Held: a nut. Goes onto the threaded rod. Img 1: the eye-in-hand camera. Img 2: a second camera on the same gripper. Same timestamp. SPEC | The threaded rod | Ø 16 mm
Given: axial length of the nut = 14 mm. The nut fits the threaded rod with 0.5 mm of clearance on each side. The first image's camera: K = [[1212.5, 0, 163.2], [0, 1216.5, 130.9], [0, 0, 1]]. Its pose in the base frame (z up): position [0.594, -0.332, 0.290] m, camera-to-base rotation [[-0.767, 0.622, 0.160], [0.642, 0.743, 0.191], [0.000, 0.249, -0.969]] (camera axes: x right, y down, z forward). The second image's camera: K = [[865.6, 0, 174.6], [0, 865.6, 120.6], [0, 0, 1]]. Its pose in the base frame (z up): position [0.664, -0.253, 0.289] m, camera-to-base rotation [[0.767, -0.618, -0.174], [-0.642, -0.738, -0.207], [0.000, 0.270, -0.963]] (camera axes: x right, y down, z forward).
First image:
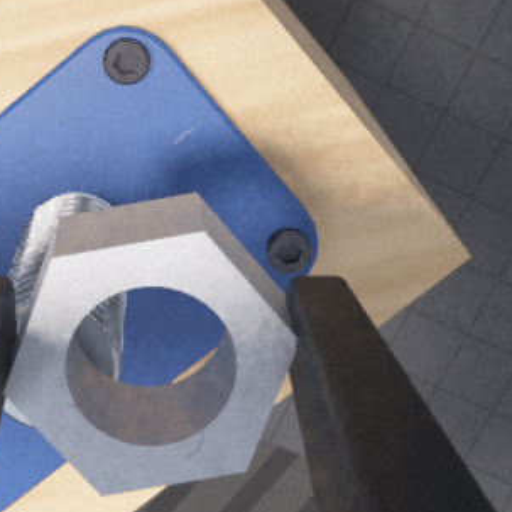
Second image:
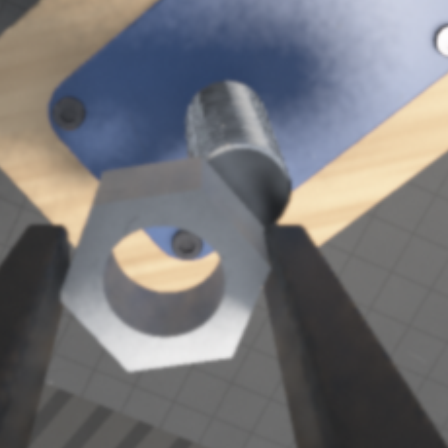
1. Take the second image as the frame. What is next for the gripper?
Shift the nut 11.8 mm right and 6.2 mm to the near side. Then slide it straight on.
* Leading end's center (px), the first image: (149, 314)
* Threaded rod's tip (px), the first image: (49, 369)
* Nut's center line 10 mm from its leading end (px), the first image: (150, 352)
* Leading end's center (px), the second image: (167, 241)
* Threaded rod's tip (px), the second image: (240, 193)
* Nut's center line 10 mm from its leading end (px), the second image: (164, 271)
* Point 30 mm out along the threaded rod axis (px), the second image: (259, 281)
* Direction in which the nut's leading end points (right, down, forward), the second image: [0.03, -0.29, 0.96]
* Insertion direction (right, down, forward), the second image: [0.00, -0.27, 0.96]
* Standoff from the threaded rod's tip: 1.6 mm
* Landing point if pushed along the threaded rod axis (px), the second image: (167, 237)
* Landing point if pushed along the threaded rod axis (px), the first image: (149, 309)

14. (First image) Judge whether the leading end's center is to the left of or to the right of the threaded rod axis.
Right

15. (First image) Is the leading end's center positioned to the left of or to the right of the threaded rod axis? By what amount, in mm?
Right, 10.1 mm
